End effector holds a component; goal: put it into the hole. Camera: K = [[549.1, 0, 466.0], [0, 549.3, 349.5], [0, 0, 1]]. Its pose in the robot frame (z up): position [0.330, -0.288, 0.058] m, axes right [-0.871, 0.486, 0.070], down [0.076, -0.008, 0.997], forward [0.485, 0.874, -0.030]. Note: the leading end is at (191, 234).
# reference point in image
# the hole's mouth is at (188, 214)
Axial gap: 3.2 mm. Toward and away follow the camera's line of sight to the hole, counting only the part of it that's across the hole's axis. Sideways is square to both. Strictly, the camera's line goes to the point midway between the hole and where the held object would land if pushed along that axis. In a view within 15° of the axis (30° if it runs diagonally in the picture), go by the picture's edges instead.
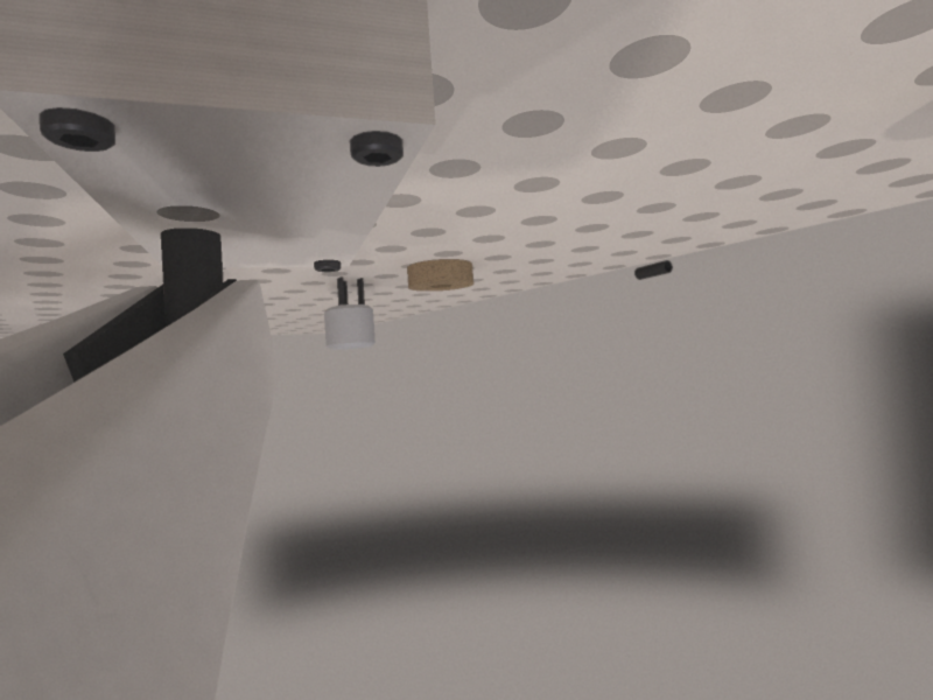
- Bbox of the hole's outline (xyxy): [156, 205, 219, 221]
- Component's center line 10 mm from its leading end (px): (194, 299)
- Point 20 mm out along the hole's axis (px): (196, 344)
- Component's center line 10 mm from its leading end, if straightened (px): (194, 299)
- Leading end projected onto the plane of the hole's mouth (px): (190, 214)

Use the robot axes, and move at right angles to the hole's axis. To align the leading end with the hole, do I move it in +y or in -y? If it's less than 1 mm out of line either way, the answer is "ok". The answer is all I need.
ok

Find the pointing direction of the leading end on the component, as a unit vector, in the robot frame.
[0.00, 0.00, -1.00]

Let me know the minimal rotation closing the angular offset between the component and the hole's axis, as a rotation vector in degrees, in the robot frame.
[0, 0, 0]

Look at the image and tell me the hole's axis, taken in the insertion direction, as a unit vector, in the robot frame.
[0.00, 0.00, -1.00]
